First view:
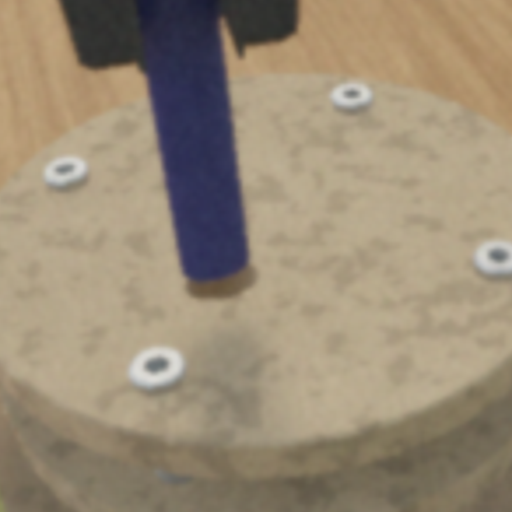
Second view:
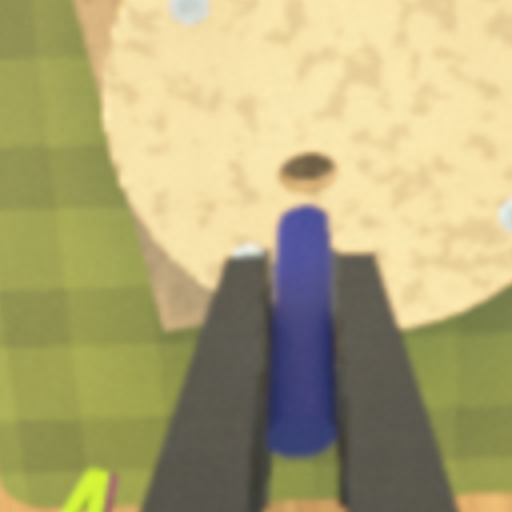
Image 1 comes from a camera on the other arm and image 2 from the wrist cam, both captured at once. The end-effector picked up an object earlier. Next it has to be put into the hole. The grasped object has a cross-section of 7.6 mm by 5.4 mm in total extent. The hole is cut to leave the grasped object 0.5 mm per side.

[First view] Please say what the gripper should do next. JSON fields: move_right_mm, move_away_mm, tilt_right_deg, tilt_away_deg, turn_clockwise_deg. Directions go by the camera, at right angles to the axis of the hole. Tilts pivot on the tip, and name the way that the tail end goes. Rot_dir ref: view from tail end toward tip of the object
{"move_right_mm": 0.4, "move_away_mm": 4.8, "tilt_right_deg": 0, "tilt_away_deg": 0, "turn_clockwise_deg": 1}
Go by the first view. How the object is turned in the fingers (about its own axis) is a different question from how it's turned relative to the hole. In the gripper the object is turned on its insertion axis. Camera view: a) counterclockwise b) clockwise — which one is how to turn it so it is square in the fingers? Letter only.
b
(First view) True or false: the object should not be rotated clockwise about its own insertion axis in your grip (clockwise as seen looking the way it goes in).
False
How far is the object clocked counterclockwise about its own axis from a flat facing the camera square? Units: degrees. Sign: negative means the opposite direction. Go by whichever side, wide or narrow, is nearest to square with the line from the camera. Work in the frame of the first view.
14
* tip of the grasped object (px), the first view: (215, 263)
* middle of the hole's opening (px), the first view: (221, 280)
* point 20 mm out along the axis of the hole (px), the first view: (199, 124)
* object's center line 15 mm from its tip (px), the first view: (196, 140)
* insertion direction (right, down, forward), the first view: [0.03, 0.72, 0.69]
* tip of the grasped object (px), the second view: (303, 222)
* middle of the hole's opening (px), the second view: (308, 173)
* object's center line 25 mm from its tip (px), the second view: (302, 306)
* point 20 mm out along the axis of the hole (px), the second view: (308, 233)
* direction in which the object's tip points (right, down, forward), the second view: [-0.03, -0.44, 0.90]
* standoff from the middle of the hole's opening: 0.62 cm
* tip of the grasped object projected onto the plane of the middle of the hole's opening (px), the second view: (303, 204)
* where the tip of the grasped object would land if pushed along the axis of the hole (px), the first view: (222, 308)
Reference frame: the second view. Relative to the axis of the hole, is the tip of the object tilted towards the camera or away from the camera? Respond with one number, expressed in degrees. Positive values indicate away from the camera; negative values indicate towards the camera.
0
